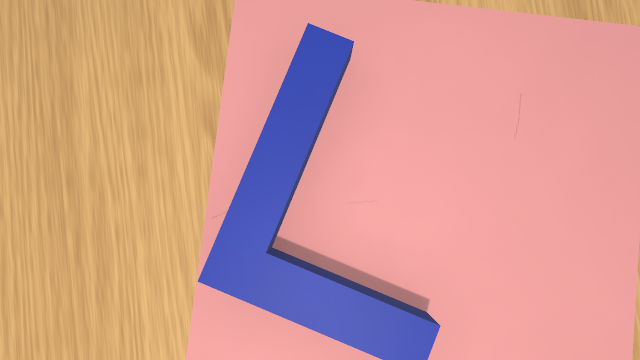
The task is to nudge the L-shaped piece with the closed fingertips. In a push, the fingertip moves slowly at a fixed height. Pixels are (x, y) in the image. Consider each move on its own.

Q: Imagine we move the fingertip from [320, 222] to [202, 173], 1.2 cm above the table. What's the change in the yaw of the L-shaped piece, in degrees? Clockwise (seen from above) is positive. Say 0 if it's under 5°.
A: 0

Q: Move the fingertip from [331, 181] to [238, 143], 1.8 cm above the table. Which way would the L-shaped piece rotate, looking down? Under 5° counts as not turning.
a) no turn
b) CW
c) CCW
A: c

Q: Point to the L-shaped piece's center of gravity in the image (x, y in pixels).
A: [303, 218]

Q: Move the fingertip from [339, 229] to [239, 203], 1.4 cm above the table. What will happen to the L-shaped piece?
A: It slides along with almost no turn.

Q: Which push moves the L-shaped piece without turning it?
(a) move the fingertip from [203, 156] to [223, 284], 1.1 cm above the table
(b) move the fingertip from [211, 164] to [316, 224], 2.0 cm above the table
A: (b)
